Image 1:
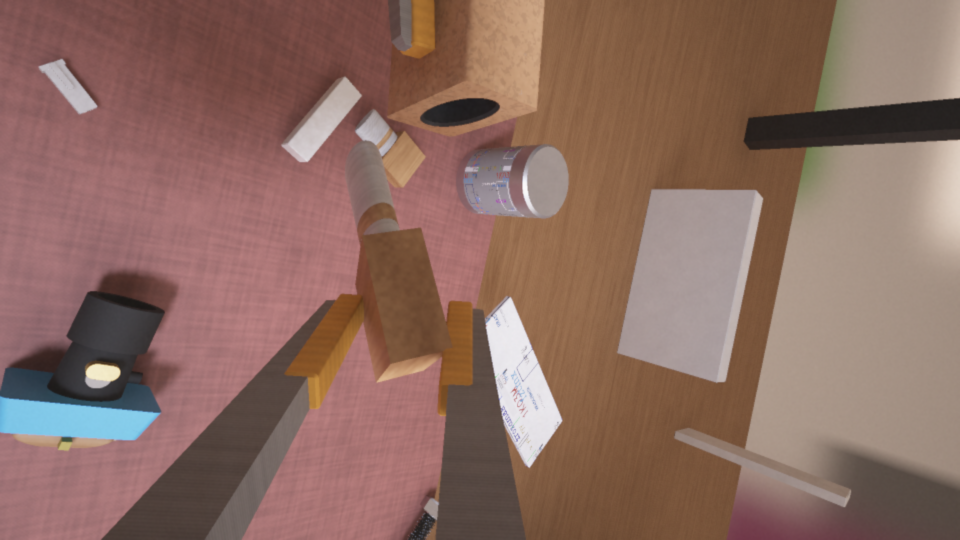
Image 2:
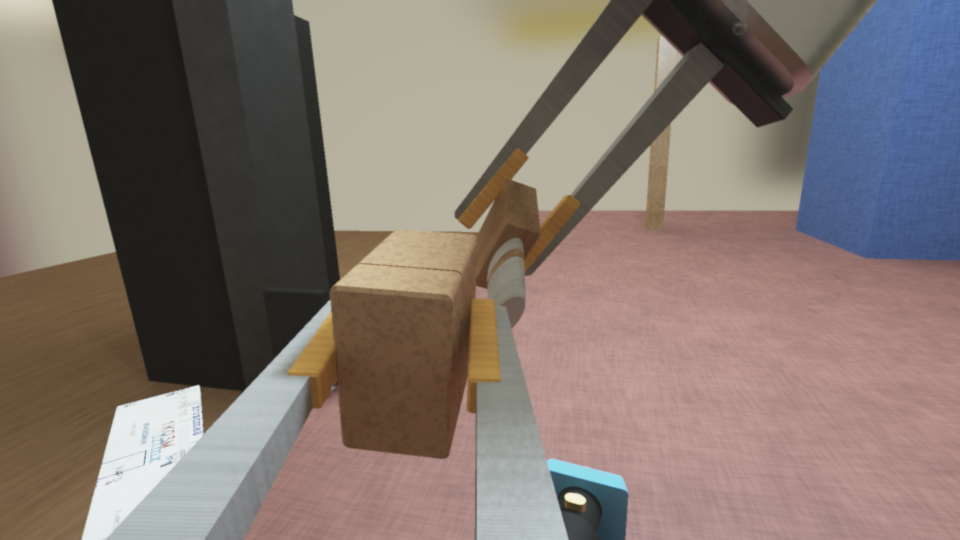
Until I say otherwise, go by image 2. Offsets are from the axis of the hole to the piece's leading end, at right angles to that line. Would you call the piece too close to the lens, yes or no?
No
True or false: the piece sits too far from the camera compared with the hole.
True
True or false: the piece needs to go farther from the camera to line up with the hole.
False
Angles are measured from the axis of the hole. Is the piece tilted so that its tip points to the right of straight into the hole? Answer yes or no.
yes
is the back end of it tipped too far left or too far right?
left
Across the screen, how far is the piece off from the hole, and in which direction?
21.4 mm to the right
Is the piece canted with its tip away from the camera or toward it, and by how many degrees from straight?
Tip away from the camera, 23°
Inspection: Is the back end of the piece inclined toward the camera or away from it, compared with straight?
The back end is inclined 23° toward the camera.
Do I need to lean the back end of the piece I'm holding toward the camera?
No.
